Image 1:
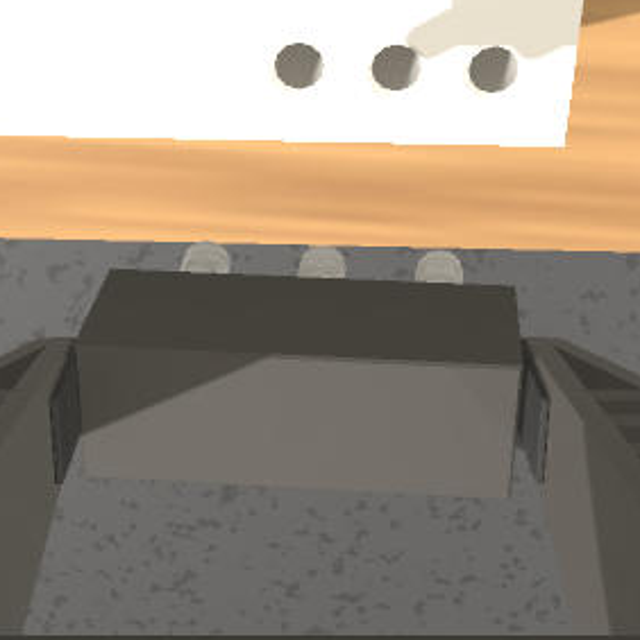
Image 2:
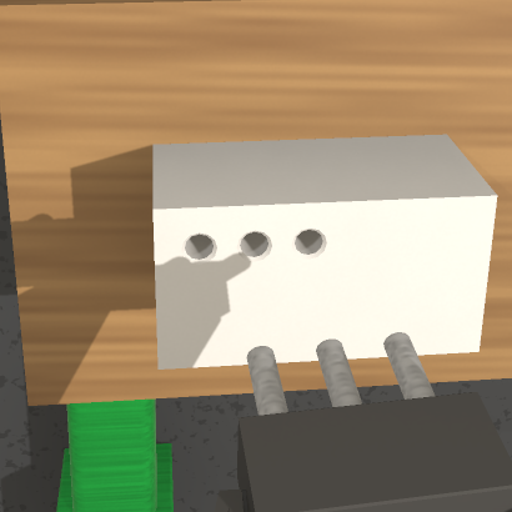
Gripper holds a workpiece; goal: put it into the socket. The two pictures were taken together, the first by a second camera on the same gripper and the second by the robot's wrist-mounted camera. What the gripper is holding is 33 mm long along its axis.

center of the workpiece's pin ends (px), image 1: (322, 266)
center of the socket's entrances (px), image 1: (396, 70)
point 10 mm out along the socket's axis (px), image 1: (398, 108)
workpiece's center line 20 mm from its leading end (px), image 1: (307, 355)
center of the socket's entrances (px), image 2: (254, 246)
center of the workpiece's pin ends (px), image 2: (329, 348)
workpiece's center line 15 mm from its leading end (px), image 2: (352, 422)
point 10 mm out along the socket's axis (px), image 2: (260, 272)
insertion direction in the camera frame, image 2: [-0.08, -0.32, 0.94]
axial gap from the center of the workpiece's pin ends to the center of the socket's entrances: 39.4 mm
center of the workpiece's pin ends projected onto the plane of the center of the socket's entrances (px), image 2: (293, 231)
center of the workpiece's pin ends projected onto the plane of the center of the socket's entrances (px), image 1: (328, 93)

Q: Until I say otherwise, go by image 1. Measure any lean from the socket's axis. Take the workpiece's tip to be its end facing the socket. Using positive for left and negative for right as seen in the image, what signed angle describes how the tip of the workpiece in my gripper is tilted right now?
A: -2.8°

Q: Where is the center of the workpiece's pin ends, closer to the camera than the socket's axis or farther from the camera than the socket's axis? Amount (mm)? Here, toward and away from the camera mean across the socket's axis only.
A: 3.0 mm farther

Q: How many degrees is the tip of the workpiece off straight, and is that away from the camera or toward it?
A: 9.2°, away from the camera

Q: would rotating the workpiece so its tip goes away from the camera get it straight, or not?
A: no

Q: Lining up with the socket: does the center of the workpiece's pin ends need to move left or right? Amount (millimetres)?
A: 8.4 mm right
